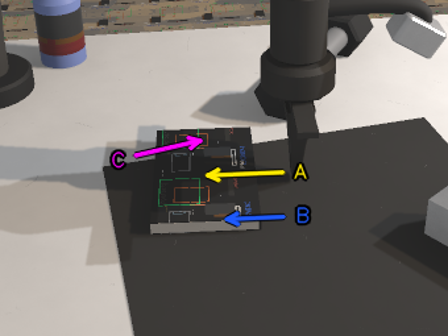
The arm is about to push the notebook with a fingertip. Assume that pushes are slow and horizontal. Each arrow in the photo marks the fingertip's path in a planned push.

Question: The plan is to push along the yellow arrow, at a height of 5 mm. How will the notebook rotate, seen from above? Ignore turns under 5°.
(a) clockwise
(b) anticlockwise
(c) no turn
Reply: c
